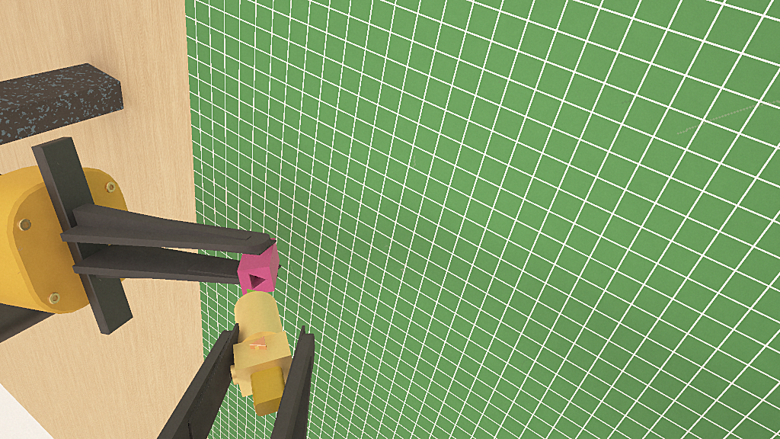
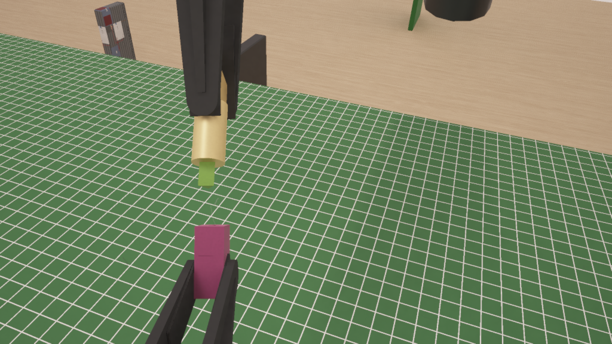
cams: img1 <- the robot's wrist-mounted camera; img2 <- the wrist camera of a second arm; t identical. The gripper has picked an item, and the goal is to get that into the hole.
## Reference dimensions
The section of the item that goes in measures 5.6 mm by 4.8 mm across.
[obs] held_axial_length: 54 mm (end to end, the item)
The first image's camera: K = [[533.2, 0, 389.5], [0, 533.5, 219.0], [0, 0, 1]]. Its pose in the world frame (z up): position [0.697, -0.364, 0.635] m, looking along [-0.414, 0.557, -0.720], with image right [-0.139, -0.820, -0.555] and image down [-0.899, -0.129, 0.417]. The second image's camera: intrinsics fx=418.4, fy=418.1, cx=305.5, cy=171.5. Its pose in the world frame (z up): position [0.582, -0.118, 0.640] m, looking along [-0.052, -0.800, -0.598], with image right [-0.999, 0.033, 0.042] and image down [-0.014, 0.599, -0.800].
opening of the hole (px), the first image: (256, 281)
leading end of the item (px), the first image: (253, 294)
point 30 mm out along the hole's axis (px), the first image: (244, 330)
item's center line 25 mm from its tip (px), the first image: (260, 337)
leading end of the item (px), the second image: (206, 186)
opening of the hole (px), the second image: (212, 225)
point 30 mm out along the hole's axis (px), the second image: (213, 140)
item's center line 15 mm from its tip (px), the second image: (209, 146)
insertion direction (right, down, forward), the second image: [0.01, 1.00, -0.07]
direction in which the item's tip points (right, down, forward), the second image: [0.00, 0.96, -0.26]
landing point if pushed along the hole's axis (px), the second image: (206, 225)
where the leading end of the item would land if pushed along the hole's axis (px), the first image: (258, 274)
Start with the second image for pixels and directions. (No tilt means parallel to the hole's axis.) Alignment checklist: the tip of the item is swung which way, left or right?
left
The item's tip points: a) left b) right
a
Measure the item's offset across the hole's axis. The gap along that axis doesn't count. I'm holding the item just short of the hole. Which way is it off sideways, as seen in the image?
Left.
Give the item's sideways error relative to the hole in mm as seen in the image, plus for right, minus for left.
-2 mm
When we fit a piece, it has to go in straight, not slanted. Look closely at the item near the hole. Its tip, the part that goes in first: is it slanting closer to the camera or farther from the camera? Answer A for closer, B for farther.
A
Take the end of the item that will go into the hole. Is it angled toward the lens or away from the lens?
Toward the lens
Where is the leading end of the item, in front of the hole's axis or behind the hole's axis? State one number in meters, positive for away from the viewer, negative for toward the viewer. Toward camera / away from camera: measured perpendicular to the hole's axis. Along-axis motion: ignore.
0.002
